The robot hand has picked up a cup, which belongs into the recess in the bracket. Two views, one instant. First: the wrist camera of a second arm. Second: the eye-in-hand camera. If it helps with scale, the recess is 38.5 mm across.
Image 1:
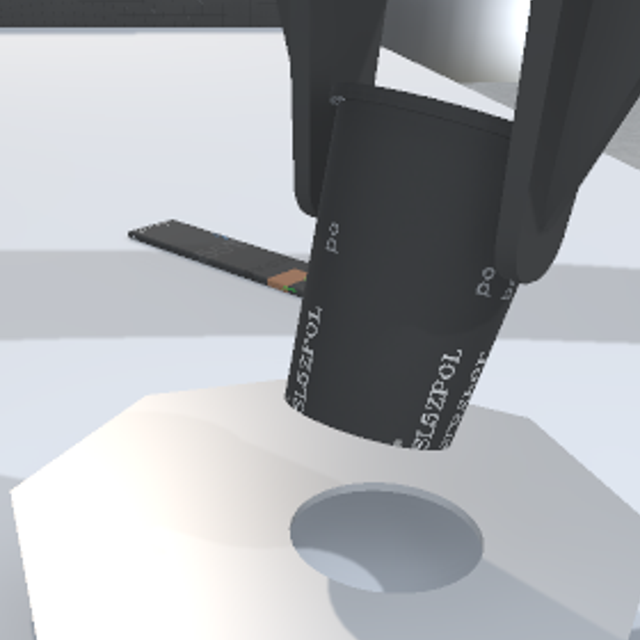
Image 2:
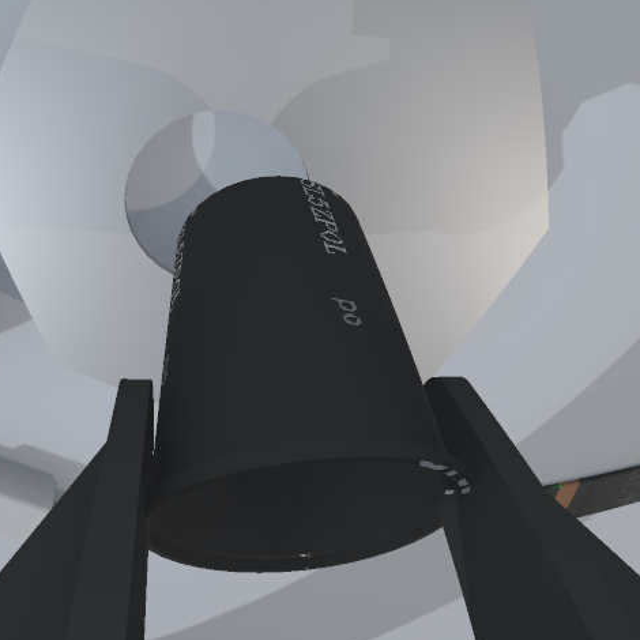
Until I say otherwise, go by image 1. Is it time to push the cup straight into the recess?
No. Tilt the cup's back end 10.5 degrees left and 15.3 degrees closer to the camera, pivoting on its tip. Shift the cup 6.1 mm right and 5.3 mm closer to the camera. Then push it straight in.
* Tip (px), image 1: [367, 419]
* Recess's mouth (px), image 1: [386, 533]
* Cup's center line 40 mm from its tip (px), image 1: [438, 185]
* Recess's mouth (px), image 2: [218, 202]
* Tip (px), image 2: [270, 250]
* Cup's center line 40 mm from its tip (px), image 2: [297, 463]
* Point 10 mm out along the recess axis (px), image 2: [220, 221]
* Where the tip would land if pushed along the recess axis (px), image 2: [257, 205]
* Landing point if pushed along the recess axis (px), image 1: [357, 515]
